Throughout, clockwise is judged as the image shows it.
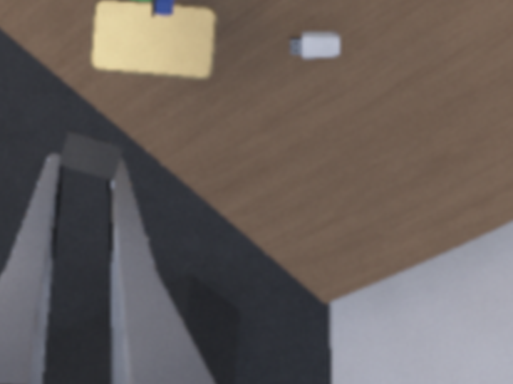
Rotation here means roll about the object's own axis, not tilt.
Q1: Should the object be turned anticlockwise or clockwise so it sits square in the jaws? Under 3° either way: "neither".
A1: anticlockwise
